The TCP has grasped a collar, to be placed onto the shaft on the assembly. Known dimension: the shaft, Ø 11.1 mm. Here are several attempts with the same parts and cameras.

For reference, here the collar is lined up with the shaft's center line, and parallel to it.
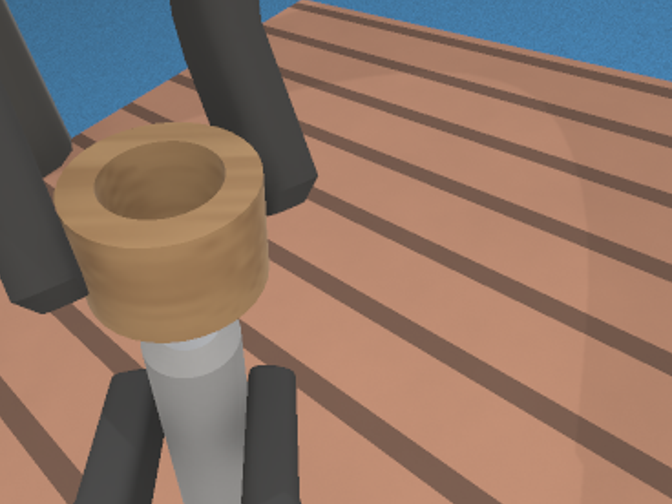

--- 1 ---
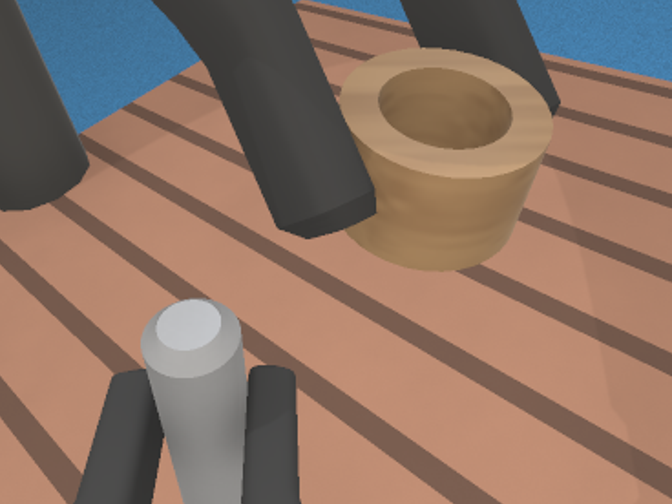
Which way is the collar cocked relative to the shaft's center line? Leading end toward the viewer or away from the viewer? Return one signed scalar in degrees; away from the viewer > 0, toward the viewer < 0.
7
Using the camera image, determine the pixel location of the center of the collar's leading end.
(421, 201)

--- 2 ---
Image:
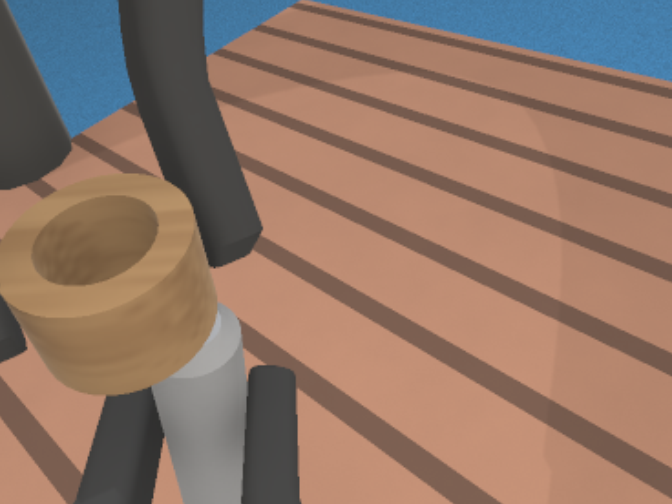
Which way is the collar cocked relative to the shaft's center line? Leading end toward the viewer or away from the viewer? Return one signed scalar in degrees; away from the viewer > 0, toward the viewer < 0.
1
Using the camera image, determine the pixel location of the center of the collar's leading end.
(131, 318)

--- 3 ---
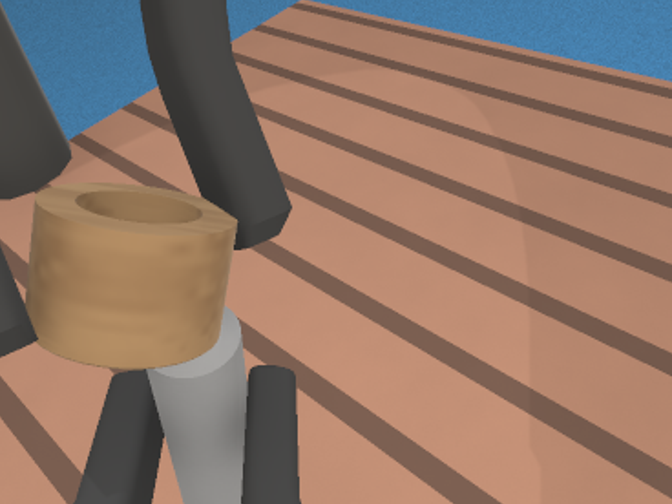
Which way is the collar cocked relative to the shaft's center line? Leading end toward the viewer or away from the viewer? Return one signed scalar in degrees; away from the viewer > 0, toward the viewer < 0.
-23
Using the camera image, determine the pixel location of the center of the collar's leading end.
(125, 325)

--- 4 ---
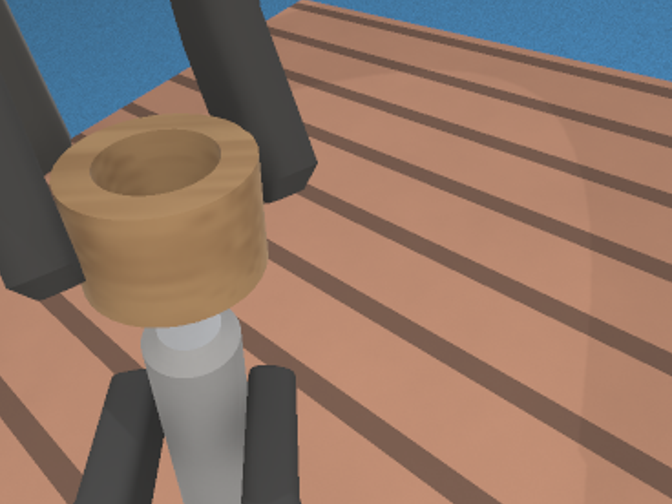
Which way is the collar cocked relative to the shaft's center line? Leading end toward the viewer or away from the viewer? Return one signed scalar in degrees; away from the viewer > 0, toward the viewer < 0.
-5
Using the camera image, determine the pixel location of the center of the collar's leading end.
(176, 263)

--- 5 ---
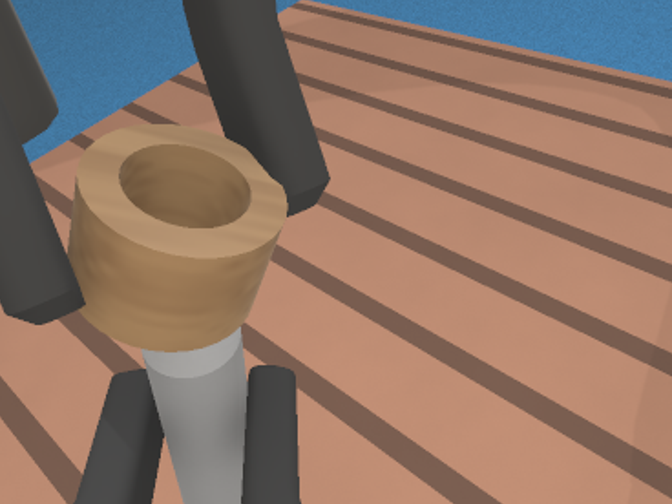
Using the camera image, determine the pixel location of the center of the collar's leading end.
(163, 277)
